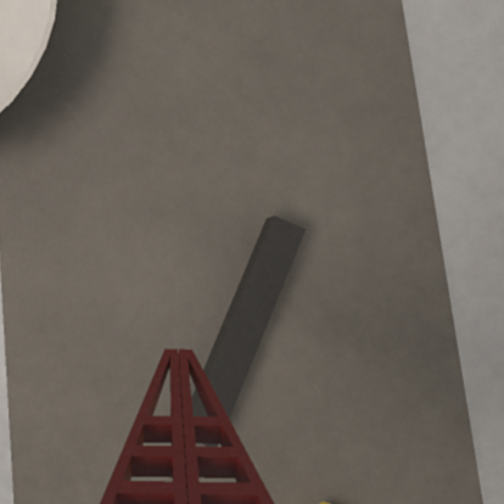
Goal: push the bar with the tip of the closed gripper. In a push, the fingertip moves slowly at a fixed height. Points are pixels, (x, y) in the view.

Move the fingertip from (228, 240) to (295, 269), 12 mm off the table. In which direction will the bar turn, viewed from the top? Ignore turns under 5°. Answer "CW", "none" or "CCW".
CW
